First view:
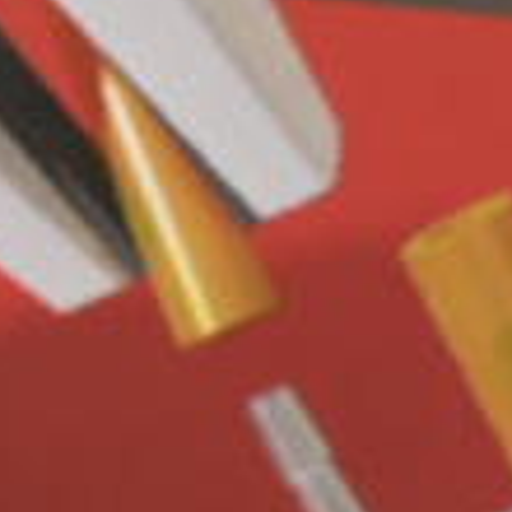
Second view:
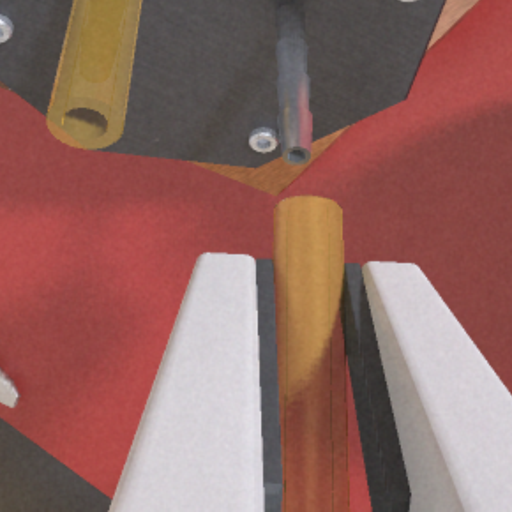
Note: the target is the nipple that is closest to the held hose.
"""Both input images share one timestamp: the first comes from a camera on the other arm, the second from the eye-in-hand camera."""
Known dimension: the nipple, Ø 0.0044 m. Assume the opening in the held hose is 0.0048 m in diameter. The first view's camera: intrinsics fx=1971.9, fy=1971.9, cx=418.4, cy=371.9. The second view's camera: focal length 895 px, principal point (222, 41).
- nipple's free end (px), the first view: (266, 396)
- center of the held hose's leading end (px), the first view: (231, 330)
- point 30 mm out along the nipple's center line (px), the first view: (62, 30)
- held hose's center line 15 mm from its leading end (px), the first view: (154, 146)
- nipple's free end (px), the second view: (296, 156)
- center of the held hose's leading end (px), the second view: (307, 208)
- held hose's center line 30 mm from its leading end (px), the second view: (308, 494)
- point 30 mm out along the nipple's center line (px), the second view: (308, 403)
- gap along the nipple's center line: 5 mm
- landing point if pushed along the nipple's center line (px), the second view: (306, 174)
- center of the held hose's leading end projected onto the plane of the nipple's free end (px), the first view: (263, 388)

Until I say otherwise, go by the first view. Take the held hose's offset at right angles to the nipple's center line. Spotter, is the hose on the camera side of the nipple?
No

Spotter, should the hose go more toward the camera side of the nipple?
Yes

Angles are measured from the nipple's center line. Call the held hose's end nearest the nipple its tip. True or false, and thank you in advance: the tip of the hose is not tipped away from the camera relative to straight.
True

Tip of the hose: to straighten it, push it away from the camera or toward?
Away

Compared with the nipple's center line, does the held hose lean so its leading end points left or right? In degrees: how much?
left, 7°
